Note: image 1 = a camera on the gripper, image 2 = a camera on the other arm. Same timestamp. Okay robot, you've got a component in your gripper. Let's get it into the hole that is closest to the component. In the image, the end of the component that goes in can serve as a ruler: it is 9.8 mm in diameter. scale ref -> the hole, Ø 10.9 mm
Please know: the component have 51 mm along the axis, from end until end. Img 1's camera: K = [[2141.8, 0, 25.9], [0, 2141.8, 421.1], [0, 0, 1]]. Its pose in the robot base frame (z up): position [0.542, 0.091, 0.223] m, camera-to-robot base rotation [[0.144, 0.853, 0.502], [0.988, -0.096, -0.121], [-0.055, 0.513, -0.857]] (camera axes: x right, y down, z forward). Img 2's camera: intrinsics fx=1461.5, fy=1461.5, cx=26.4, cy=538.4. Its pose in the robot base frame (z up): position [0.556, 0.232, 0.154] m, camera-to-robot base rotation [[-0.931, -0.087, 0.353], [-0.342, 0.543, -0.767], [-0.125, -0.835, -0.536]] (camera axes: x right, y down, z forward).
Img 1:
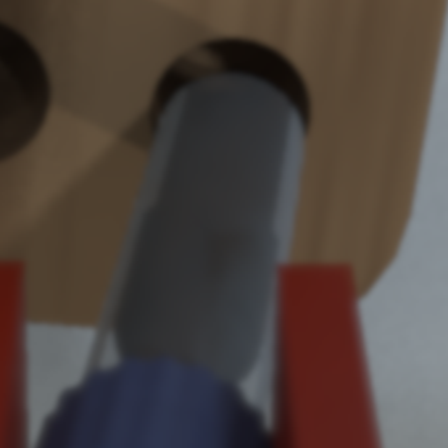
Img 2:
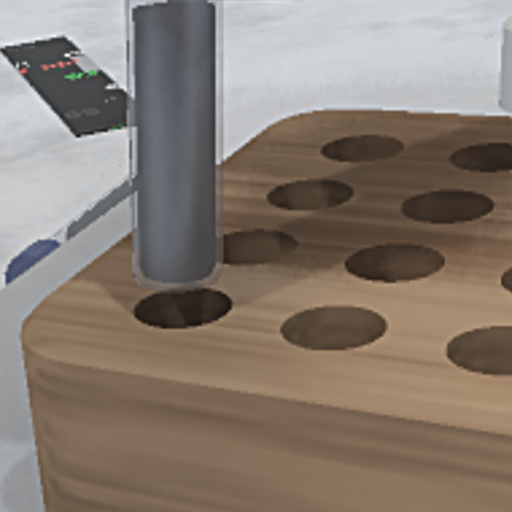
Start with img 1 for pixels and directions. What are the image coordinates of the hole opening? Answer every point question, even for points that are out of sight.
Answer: [230, 113]
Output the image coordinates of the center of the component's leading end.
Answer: [231, 138]
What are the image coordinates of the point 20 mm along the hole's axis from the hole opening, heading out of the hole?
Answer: [238, 244]
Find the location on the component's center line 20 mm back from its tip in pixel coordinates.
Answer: [202, 269]
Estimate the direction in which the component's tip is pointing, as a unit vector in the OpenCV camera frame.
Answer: [0.17, -0.50, 0.85]
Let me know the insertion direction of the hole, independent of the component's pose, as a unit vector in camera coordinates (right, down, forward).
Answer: [0.05, -0.51, 0.86]
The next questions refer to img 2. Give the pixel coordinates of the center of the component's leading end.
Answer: [177, 279]
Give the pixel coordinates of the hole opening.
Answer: [182, 307]
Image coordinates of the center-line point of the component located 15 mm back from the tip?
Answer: [175, 140]
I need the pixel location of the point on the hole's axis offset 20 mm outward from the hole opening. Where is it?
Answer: [169, 129]
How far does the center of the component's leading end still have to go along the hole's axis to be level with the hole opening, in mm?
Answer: 3.3 mm
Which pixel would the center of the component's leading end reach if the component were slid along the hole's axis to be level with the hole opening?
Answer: [179, 307]
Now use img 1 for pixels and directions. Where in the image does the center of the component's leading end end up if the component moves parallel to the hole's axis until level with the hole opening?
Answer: [230, 118]
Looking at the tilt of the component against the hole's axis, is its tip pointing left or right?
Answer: right
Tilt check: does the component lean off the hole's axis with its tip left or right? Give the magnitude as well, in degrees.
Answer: 6 deg right
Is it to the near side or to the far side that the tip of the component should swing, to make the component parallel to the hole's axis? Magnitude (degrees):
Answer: 1 deg to the near side
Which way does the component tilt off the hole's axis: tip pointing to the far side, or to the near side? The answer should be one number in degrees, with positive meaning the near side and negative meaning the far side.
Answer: -1
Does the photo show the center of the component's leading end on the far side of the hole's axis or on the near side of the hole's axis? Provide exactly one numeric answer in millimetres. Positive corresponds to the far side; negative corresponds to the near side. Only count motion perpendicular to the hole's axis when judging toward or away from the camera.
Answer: 0.4
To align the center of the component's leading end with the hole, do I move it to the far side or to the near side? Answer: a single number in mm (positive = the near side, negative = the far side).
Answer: 0.4
